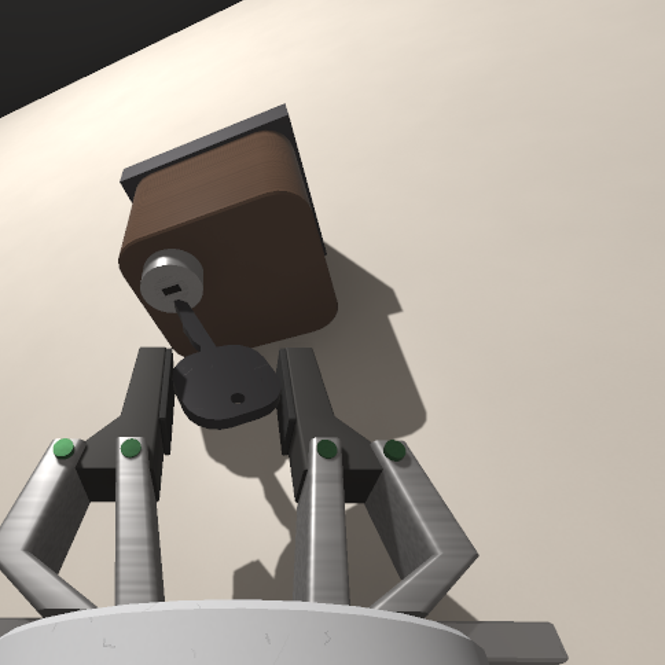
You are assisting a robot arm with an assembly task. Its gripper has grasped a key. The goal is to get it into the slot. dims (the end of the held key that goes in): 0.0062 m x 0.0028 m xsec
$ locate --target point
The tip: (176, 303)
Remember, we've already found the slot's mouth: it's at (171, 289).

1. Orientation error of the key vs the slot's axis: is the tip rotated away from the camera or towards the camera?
Away
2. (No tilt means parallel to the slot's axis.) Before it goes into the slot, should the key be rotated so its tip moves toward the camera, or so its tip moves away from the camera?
It should be rotated so its tip moves toward the camera.
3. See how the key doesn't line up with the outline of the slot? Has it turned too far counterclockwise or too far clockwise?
clockwise
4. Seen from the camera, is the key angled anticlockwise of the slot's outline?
No
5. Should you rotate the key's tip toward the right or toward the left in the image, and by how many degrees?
Toward the right, 20.3°
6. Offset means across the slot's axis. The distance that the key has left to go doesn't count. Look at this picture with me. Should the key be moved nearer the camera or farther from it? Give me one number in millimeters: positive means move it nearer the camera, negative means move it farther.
+3.2 mm
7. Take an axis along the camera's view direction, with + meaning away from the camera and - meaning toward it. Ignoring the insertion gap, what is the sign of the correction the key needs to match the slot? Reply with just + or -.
-
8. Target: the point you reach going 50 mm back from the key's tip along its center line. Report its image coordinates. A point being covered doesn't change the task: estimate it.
(232, 395)
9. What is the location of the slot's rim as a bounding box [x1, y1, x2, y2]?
[161, 283, 182, 295]
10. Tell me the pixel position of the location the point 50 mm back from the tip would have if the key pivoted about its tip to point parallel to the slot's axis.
(165, 423)
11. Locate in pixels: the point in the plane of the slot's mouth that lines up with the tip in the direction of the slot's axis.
(177, 297)
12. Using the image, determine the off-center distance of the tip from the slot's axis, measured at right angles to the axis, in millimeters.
3.9 mm
